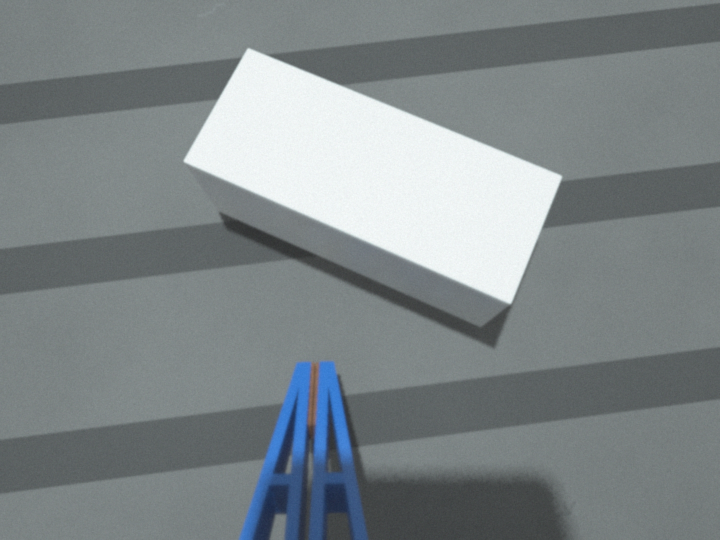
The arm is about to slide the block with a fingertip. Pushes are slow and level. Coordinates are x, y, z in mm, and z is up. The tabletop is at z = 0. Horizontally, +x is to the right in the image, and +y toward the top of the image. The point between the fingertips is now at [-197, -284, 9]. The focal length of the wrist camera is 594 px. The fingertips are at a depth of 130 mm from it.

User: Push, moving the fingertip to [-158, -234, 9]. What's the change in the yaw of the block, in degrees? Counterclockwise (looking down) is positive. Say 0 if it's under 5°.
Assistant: 47
